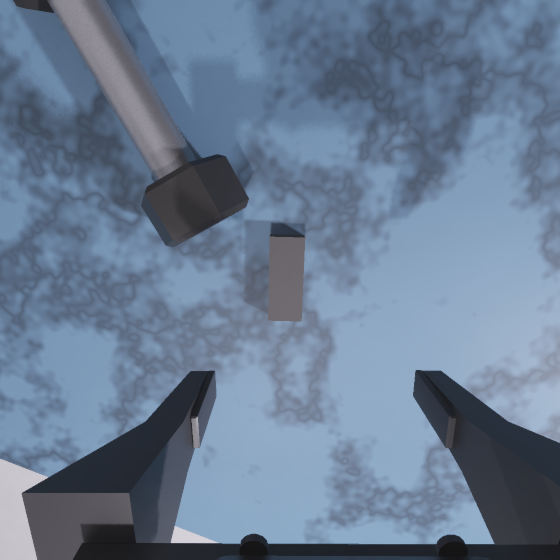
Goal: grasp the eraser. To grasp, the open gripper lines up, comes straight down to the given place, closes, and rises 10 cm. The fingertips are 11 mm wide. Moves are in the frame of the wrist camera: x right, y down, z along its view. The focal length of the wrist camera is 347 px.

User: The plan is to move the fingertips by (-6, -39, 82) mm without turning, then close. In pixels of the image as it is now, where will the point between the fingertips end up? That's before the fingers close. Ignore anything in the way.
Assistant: (291, 281)

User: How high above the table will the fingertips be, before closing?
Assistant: 6 mm

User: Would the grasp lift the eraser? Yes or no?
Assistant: Yes
